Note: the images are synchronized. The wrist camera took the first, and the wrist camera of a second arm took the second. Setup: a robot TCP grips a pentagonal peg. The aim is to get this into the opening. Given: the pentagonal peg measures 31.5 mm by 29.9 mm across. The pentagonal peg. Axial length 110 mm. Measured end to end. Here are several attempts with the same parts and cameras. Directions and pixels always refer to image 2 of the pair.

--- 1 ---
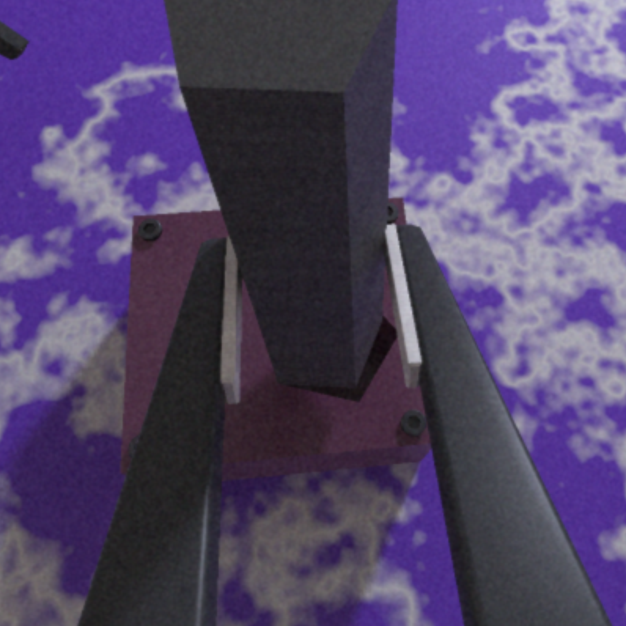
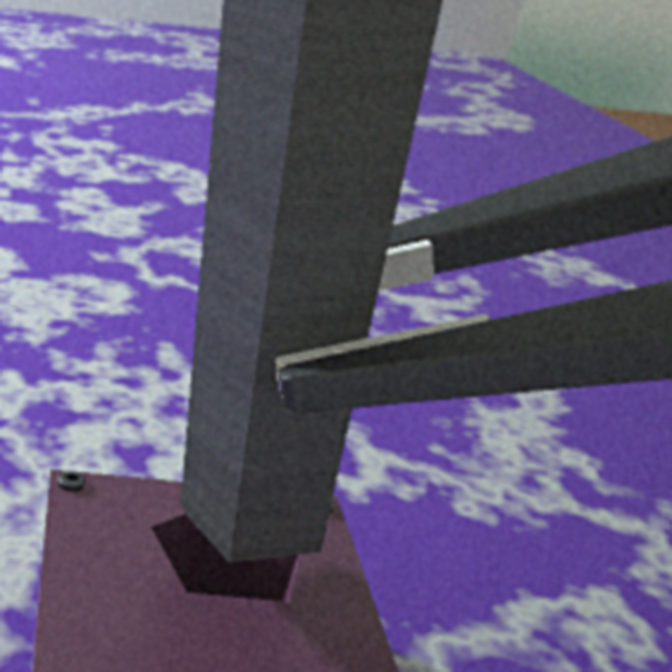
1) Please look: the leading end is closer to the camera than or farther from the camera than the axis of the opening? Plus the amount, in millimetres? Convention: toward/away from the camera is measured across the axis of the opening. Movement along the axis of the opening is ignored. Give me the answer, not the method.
2.1 mm closer

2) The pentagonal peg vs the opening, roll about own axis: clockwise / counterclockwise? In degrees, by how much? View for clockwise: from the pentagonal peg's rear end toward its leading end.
10° counterclockwise

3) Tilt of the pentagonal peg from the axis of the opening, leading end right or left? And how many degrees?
5° right
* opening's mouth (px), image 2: (229, 550)
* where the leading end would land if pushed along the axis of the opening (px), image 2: (243, 560)

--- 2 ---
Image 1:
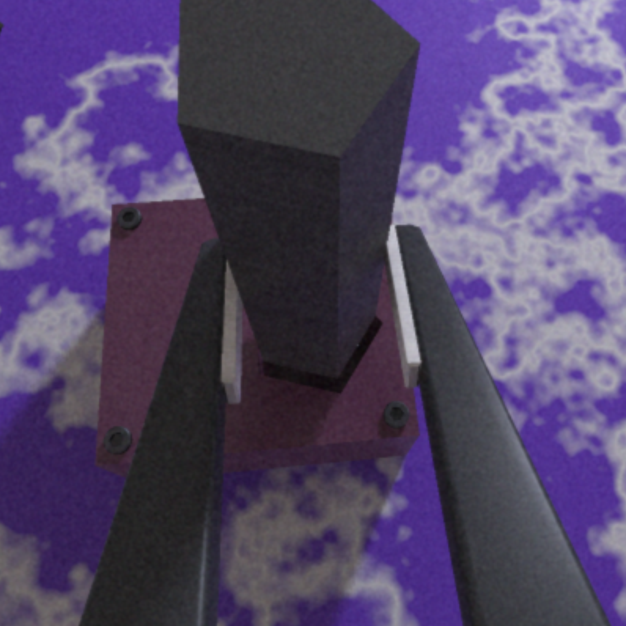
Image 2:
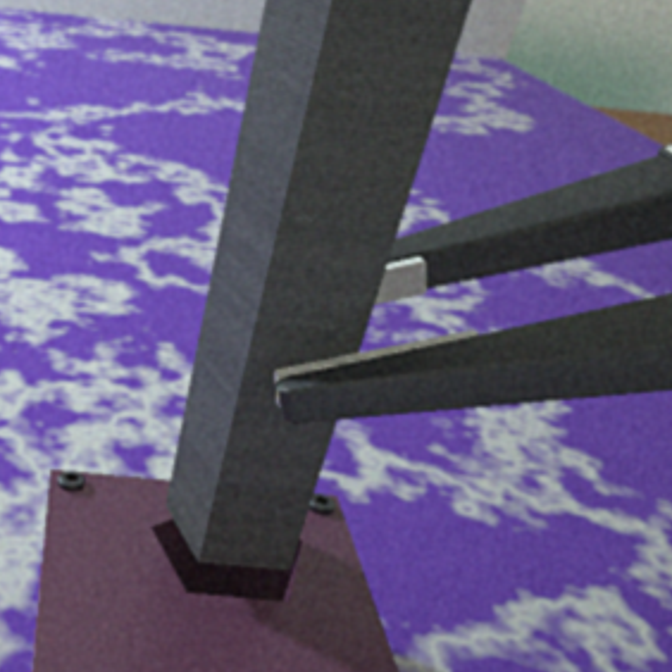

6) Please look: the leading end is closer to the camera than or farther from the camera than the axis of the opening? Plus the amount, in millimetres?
0.0 mm

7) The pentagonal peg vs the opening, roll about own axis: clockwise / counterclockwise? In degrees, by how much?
0°

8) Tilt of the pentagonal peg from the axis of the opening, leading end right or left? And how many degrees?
0°
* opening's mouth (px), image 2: (229, 550)
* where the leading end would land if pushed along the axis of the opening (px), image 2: (229, 550)
